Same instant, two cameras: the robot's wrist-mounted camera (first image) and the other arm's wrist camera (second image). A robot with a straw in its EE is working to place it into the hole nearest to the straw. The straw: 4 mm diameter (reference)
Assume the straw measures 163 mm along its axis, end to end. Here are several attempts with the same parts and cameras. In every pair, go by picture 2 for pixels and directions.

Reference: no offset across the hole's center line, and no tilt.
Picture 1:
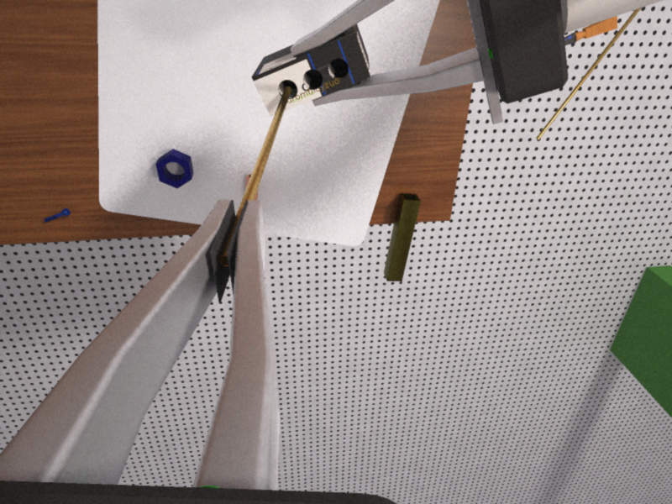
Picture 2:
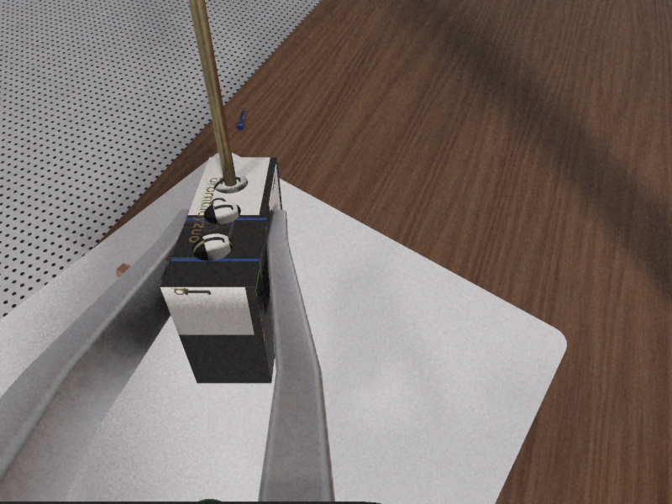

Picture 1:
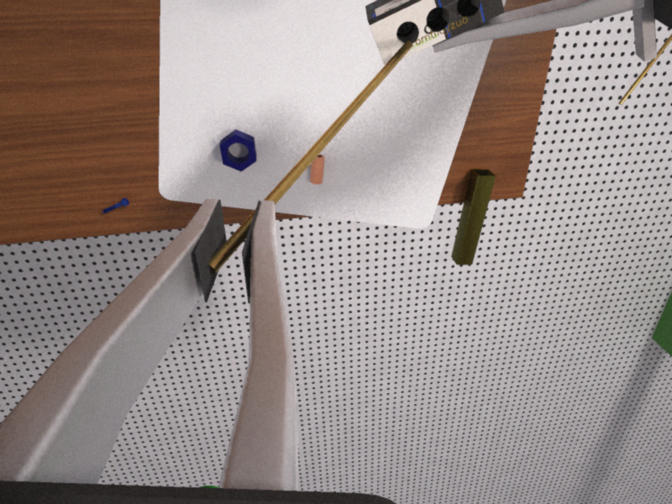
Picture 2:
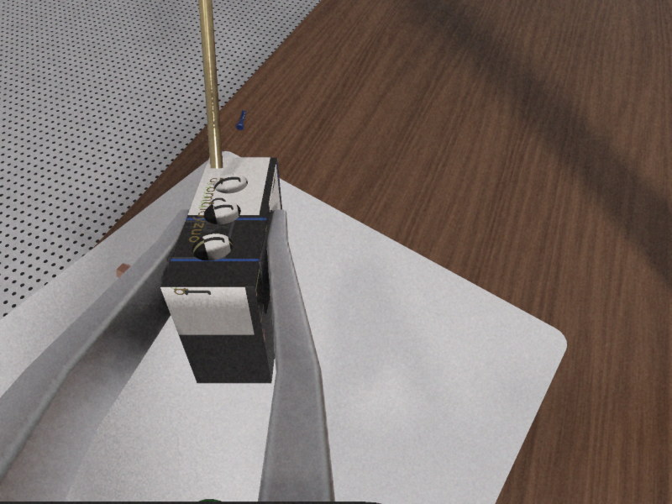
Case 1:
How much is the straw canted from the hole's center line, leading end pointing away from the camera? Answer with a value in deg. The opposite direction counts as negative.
-28
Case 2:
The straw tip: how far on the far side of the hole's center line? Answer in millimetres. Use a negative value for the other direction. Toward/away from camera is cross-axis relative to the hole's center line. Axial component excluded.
3
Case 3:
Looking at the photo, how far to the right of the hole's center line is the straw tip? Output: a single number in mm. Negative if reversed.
-3
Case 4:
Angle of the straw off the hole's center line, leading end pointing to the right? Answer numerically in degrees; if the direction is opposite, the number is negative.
-7
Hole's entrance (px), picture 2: [230, 183]
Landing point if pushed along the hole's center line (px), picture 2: [219, 180]

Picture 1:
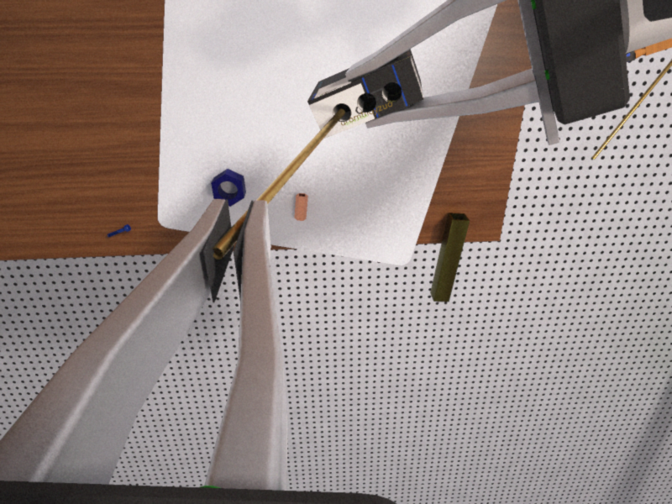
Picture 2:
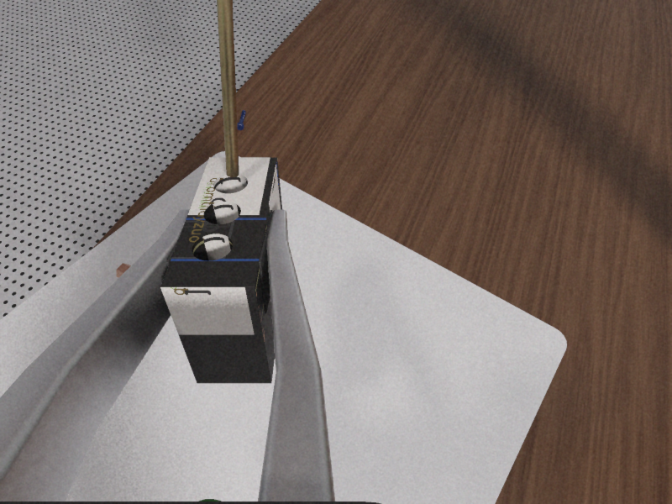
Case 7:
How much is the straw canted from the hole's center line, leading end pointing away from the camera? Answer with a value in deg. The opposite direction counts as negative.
-4
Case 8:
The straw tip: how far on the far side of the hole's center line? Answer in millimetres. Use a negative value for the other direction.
-1
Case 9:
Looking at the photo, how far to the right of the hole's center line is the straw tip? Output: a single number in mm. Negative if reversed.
1
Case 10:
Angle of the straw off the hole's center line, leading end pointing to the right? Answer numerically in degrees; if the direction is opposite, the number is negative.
-7
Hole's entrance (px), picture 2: [230, 183]
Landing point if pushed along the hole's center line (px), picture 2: [234, 184]
